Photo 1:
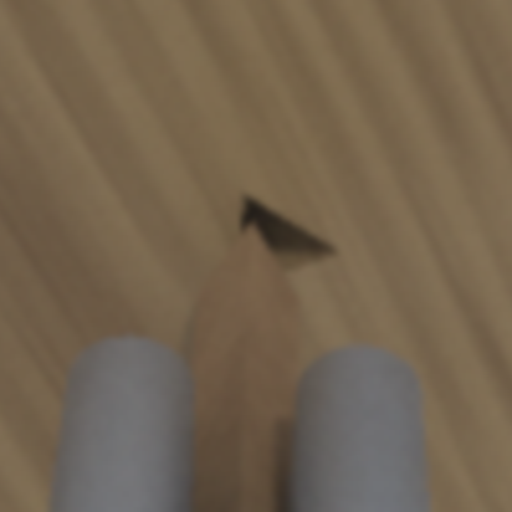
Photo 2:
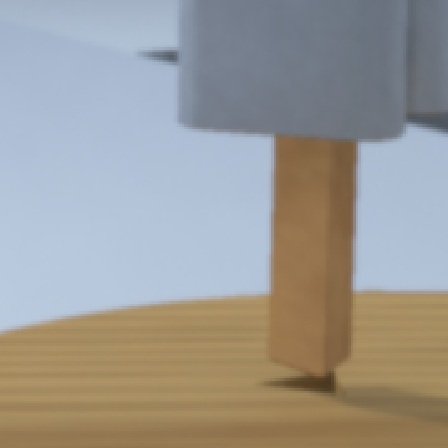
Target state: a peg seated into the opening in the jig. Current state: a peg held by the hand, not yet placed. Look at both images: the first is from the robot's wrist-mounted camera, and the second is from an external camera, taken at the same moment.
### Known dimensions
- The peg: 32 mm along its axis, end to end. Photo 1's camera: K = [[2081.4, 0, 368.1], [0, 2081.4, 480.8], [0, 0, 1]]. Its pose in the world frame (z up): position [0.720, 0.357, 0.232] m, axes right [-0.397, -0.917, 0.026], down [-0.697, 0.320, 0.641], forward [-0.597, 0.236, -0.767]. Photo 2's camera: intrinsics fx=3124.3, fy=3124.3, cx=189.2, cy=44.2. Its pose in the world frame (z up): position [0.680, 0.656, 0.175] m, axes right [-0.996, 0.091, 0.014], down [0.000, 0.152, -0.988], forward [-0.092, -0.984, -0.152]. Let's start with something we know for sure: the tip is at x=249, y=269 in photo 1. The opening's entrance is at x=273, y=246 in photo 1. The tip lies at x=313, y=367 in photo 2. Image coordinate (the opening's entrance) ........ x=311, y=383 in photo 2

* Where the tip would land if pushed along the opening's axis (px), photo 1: x=250, y=254
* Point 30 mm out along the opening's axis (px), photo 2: x=318, y=43
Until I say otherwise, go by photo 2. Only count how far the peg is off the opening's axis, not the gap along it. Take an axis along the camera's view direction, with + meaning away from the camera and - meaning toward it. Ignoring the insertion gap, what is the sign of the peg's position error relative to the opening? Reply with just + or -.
-
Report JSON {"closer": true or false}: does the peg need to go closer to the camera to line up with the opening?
{"closer": false}
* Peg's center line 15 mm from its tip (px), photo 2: x=319, y=197
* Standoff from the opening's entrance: 1.9 mm
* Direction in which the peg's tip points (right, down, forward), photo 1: [-0.02, -0.65, 0.76]
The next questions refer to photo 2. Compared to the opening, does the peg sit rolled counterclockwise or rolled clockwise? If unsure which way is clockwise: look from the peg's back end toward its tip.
Clockwise
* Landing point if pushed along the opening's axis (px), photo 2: x=313, y=388
